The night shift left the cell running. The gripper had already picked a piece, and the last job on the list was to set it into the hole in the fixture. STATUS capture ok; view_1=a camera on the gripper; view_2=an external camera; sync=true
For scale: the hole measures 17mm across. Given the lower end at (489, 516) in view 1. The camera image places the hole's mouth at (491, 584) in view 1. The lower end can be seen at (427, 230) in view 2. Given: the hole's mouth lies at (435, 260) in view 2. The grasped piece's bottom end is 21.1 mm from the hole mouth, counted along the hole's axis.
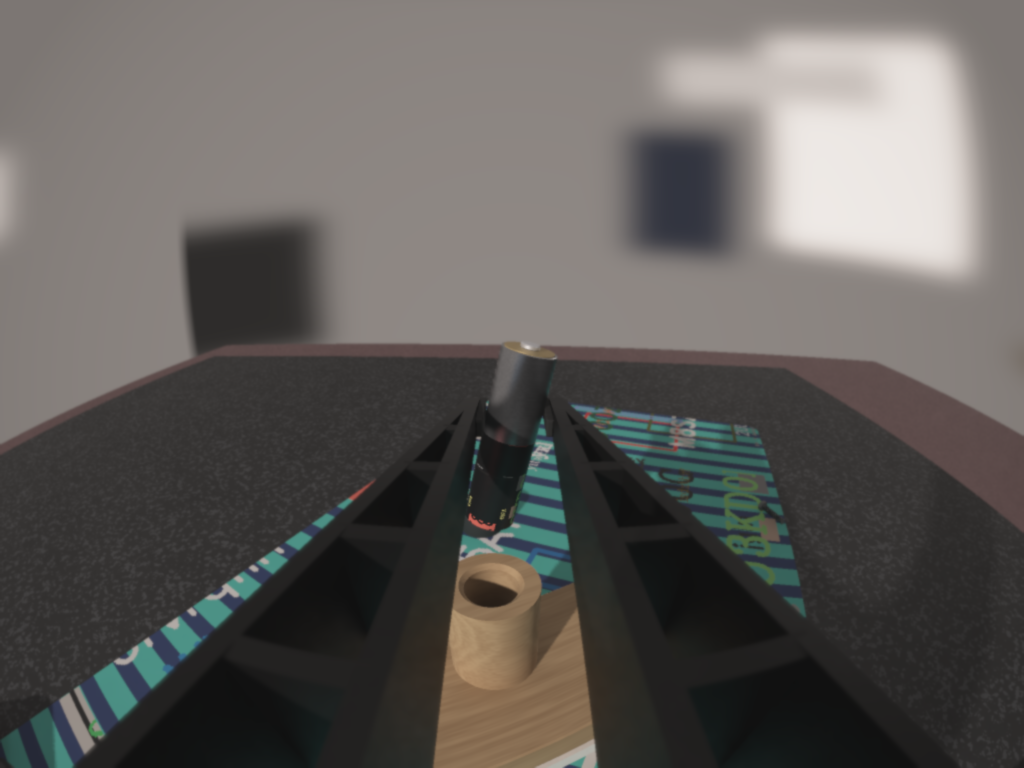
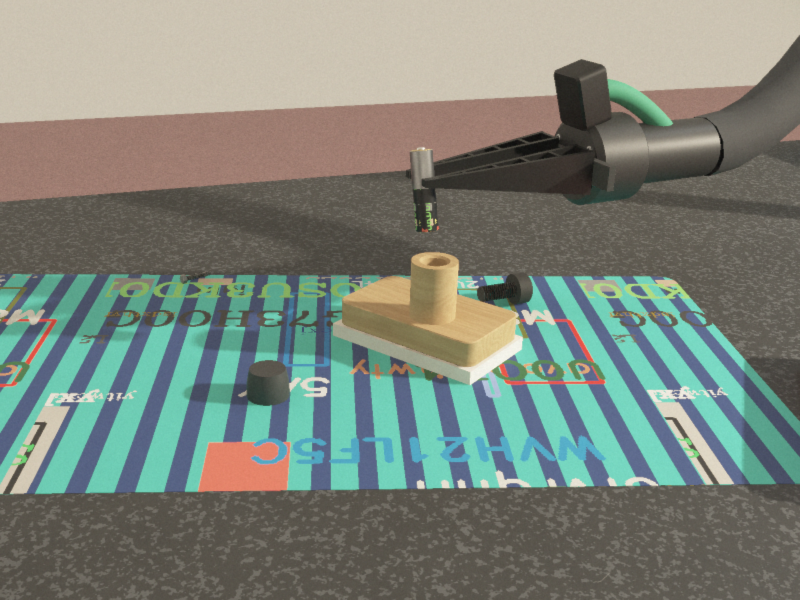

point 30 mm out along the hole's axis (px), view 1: (488, 503)
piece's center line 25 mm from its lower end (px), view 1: (507, 439)
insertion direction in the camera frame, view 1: [0.00, 0.96, 0.29]
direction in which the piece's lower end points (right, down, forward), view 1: [-0.22, 0.94, 0.27]
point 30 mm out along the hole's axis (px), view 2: (437, 215)
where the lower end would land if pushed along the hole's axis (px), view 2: (425, 262)
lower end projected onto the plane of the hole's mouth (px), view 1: (491, 569)

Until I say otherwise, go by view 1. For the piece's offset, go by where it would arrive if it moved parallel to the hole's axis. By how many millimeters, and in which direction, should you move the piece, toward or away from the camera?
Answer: 6.7 mm toward the camera

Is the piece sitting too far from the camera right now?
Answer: Yes

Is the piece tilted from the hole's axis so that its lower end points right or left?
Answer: left

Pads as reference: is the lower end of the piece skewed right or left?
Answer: left

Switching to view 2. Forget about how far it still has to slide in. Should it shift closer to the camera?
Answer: No

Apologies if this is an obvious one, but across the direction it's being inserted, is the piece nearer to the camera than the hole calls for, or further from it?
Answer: nearer
